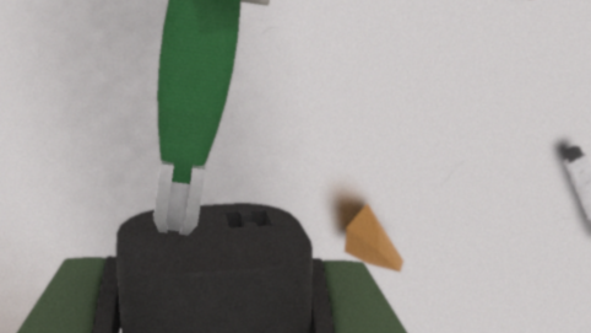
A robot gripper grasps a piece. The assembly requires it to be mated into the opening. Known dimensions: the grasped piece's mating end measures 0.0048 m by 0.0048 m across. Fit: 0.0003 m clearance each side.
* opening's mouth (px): (248, 218)
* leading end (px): (173, 228)
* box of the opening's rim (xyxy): [225, 210, 272, 227]
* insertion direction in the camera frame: [0.02, 0.95, 0.31]
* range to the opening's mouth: 9.5 cm
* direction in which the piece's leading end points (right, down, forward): [-0.14, 0.95, 0.29]
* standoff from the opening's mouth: 3.2 mm
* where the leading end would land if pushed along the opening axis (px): (174, 254)
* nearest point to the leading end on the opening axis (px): (248, 194)
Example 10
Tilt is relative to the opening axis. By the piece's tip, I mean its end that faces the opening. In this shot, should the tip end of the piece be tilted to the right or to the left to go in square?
It should be tilted to the right.
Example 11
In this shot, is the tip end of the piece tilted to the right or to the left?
It's tilted to the left.
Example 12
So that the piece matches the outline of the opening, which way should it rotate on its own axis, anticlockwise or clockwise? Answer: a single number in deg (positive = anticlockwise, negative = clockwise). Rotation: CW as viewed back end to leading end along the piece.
3
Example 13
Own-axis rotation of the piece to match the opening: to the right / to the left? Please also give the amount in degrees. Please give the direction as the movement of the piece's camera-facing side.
right, 3°
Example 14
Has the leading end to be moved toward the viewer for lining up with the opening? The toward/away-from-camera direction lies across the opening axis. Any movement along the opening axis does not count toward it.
no
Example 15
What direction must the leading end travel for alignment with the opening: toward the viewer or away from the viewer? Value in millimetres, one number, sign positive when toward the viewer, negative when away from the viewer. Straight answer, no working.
-10.7
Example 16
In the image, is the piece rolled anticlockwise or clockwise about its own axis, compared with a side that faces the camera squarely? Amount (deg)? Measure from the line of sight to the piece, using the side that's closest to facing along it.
anticlockwise, 3°
